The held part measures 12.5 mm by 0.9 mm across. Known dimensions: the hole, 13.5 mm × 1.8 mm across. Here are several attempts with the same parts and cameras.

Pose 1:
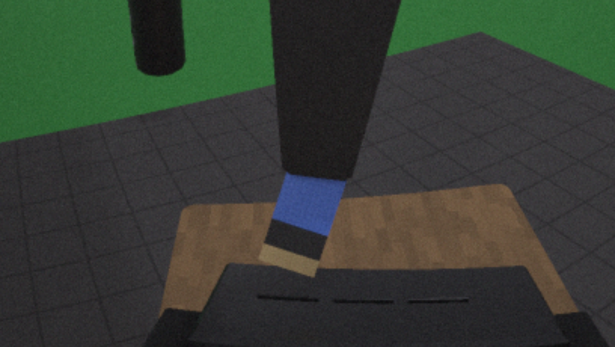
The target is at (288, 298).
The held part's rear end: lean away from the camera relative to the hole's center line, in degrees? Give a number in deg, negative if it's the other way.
+5.5

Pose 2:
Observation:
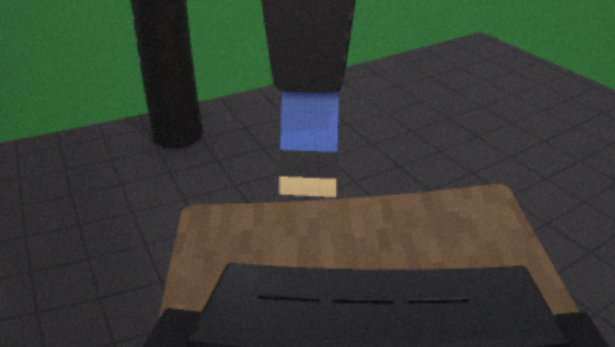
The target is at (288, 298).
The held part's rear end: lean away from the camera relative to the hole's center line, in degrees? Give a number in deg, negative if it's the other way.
+10.1

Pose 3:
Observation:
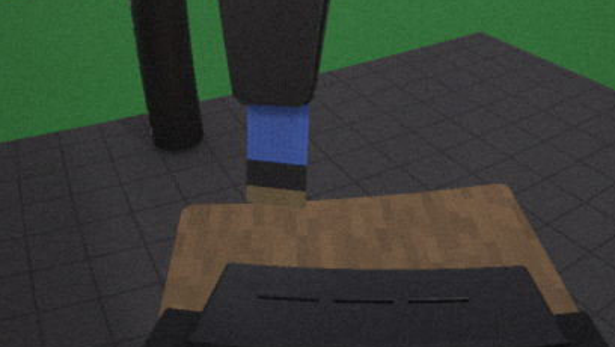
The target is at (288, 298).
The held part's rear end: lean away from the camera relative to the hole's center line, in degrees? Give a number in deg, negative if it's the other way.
-7.6

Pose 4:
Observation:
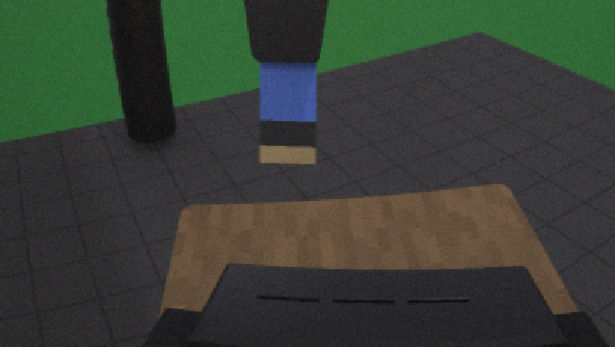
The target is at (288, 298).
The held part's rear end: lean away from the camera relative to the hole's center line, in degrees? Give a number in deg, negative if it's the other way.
0.0

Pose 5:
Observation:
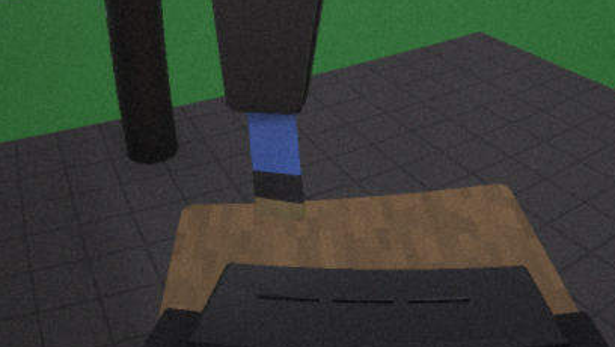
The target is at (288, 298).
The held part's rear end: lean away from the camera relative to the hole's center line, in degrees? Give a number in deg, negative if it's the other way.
+3.3
